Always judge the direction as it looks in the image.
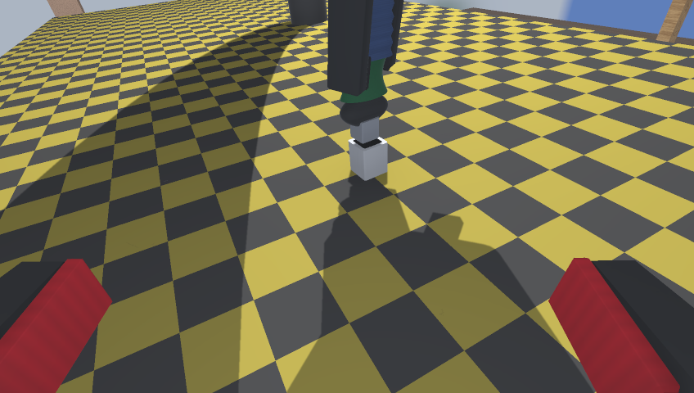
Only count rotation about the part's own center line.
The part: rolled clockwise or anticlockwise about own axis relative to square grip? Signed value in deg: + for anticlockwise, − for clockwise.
-29
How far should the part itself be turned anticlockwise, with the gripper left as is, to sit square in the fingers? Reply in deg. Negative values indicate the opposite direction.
29
